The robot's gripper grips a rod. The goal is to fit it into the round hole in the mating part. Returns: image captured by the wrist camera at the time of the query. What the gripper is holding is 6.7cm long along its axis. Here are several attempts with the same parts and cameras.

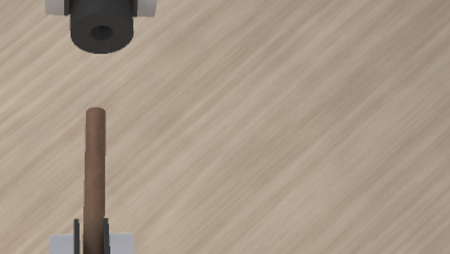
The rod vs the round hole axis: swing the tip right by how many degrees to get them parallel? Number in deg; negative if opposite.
-2.1

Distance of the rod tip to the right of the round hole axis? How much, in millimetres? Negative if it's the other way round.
-2

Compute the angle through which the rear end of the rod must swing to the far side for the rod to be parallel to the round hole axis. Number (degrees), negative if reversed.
0.0
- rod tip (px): (95, 112)
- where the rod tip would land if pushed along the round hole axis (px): (93, 30)

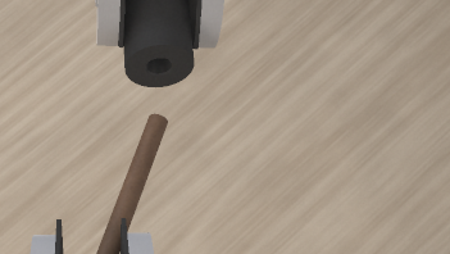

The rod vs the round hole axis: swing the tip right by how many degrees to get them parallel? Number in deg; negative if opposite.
-20.9

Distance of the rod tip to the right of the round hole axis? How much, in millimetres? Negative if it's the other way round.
-1
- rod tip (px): (158, 120)
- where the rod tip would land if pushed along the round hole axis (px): (156, 85)

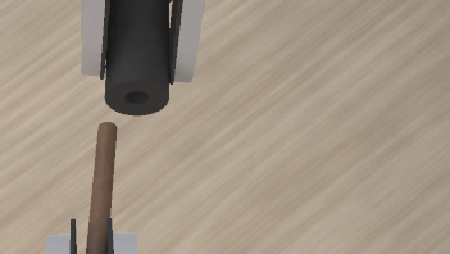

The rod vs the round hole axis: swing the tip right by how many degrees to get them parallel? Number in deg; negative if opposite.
-1.7

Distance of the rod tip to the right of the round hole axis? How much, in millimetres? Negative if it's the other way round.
-6

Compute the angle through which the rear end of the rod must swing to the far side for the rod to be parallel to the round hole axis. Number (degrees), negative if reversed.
12.0
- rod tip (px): (107, 128)
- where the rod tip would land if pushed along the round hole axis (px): (108, 99)

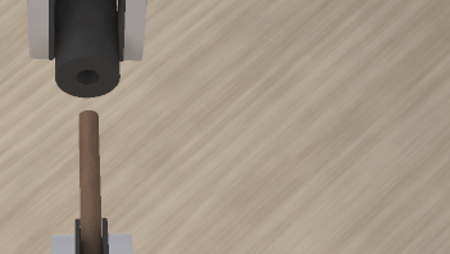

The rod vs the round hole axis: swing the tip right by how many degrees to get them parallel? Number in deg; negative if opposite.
0.1

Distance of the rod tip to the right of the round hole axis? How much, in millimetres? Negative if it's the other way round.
0

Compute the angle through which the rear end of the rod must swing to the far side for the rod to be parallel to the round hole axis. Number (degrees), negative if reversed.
0.0
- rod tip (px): (88, 115)
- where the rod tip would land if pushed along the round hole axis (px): (87, 78)

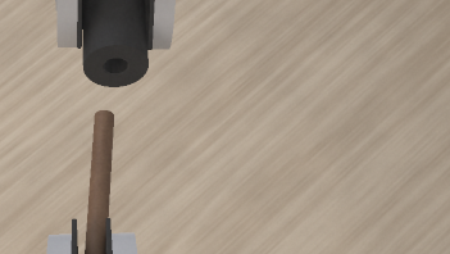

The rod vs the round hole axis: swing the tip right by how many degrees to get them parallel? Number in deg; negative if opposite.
-4.7

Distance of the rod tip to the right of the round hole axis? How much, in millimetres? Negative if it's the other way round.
-3
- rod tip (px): (104, 115)
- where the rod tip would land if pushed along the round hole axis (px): (103, 72)

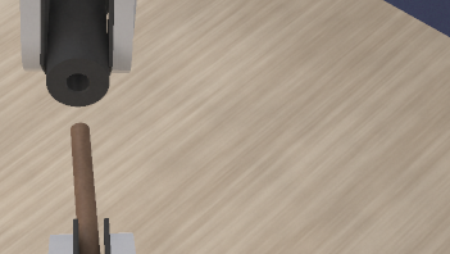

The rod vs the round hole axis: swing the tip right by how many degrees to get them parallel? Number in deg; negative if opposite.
2.8

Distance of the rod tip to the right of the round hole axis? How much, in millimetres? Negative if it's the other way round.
0

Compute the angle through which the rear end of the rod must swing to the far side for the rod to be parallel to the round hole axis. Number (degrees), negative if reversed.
-1.3
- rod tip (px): (79, 129)
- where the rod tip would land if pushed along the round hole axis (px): (79, 95)

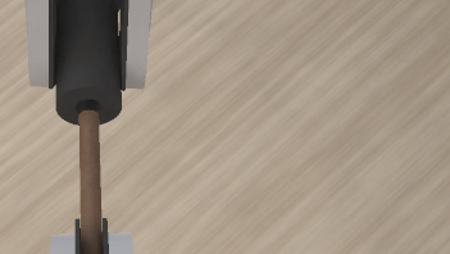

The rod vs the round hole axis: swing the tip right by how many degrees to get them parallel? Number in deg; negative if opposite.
0.0

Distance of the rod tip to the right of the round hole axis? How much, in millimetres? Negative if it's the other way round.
0

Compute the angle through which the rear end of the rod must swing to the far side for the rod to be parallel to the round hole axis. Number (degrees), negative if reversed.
0.0
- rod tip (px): (88, 115)
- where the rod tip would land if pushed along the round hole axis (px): (88, 107)

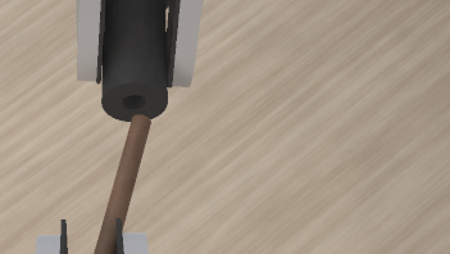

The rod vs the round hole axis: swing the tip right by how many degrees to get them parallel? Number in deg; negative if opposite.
-12.8

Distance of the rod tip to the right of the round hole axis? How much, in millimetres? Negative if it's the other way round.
2

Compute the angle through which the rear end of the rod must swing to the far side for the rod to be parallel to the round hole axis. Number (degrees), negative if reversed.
1.9
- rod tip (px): (141, 120)
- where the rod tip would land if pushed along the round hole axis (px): (141, 103)
